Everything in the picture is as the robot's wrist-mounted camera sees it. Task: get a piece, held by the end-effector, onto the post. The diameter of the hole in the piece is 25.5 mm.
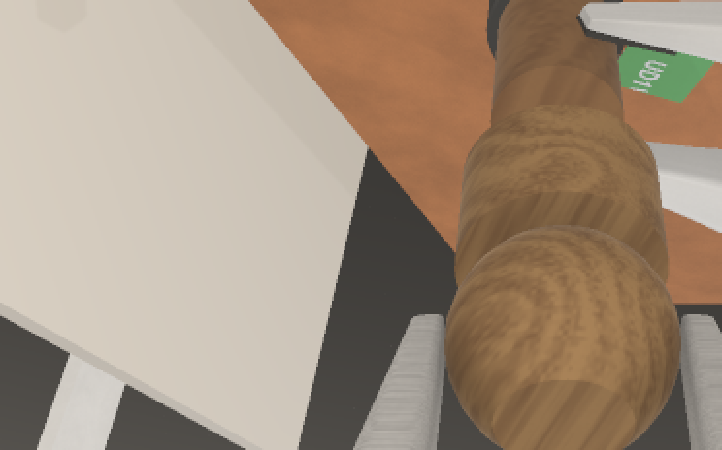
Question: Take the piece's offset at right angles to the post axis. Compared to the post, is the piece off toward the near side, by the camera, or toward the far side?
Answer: Toward the near side, 2.7 mm.
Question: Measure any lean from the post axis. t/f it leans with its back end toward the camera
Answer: false
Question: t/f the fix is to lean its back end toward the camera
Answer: true
